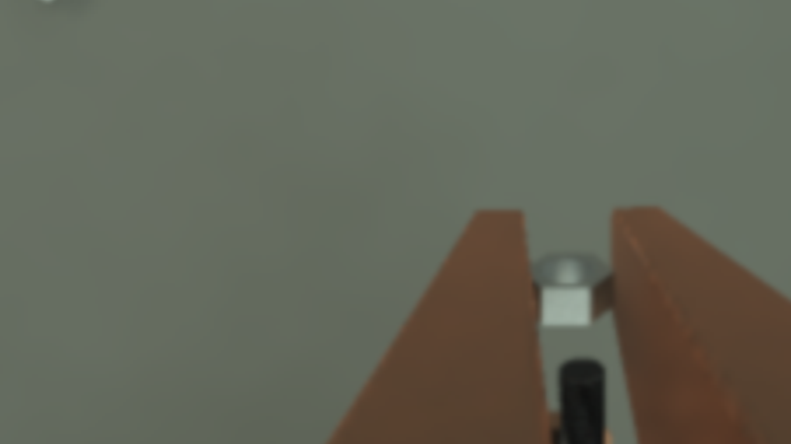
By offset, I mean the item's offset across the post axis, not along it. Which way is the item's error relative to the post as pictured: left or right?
Left
